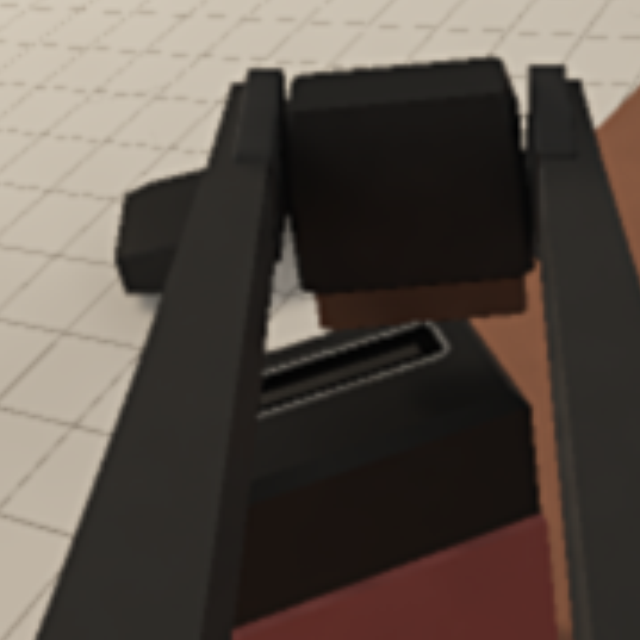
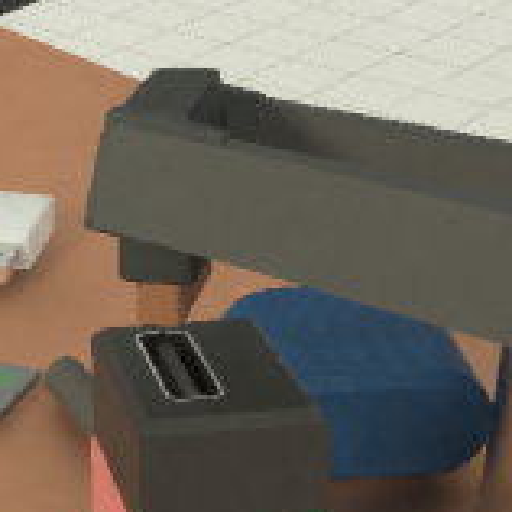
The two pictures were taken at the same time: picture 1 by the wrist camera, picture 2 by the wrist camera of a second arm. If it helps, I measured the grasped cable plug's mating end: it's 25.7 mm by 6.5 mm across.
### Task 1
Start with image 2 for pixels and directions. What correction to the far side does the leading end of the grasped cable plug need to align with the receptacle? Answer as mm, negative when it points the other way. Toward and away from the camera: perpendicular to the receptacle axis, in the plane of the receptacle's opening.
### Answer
-11

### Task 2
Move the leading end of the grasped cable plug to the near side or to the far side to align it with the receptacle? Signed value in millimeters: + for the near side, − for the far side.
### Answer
11

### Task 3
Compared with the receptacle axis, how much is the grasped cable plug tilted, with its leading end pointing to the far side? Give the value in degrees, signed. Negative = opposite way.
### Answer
0

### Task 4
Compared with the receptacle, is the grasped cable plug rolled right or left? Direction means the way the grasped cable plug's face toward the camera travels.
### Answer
Left

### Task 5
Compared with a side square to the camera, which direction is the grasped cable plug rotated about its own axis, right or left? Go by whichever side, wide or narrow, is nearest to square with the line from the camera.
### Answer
Left
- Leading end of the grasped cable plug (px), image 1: (423, 308)
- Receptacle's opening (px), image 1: (339, 368)
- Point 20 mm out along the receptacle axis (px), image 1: (320, 227)
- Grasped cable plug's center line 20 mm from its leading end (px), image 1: (405, 164)
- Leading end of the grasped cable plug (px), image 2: (176, 296)
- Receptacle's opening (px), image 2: (177, 363)
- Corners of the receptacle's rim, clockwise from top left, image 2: (136, 334), (184, 331), (223, 395), (171, 399)
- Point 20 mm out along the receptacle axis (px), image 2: (175, 227)
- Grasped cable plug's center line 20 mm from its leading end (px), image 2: (173, 163)
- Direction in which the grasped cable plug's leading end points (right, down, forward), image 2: [0.07, 0.95, 0.30]
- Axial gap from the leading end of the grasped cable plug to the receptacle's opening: 6 mm
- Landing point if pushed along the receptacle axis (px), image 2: (177, 336)
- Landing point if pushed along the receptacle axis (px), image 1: (428, 350)

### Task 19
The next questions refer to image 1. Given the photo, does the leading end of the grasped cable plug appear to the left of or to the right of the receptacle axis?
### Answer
Right

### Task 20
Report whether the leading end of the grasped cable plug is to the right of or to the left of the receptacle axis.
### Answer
Right
